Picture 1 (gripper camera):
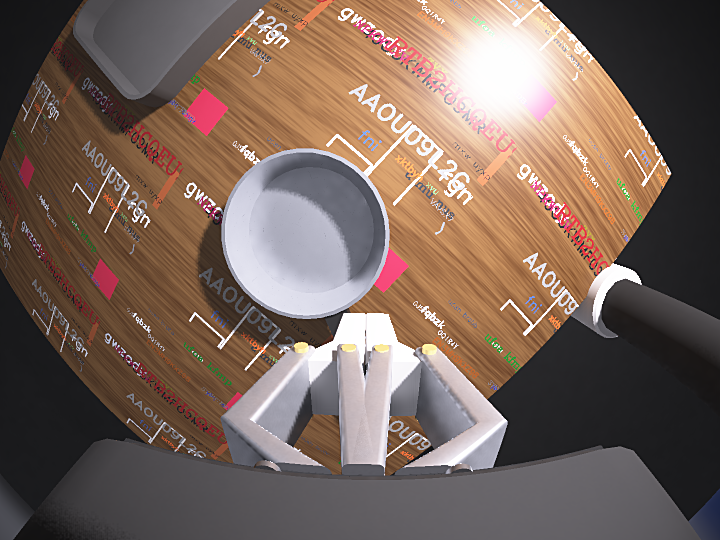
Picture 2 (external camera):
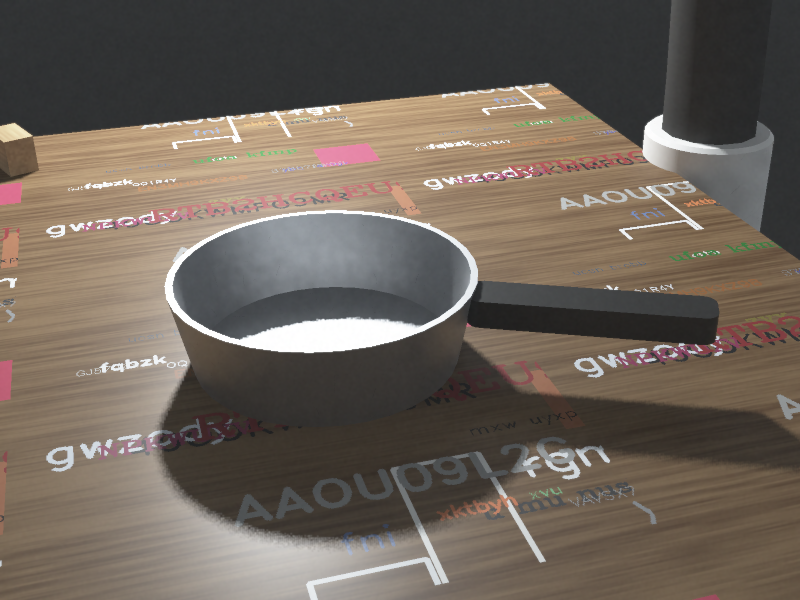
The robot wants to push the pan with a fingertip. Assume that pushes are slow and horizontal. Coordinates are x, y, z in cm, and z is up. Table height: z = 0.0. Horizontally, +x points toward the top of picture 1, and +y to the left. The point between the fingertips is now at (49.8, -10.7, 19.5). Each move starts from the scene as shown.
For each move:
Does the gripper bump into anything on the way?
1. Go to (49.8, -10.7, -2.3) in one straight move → Yes.
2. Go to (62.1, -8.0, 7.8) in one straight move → No.
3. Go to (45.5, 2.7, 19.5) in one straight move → No.
